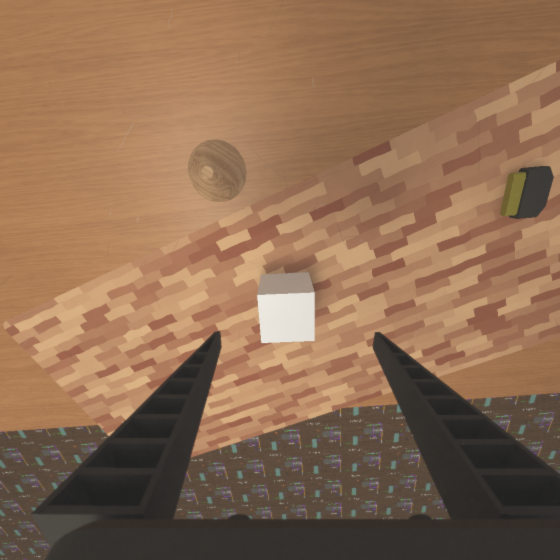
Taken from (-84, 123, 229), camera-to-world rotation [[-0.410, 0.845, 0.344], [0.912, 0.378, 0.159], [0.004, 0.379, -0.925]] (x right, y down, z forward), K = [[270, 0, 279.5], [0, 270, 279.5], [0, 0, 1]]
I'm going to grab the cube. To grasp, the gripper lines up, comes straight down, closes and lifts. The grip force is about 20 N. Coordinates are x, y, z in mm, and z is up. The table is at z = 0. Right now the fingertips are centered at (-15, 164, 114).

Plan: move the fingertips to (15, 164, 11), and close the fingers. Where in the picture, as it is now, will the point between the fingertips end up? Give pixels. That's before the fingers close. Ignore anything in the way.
(275, 298)

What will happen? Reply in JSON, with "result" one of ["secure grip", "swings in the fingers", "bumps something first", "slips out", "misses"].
{"result": "secure grip"}
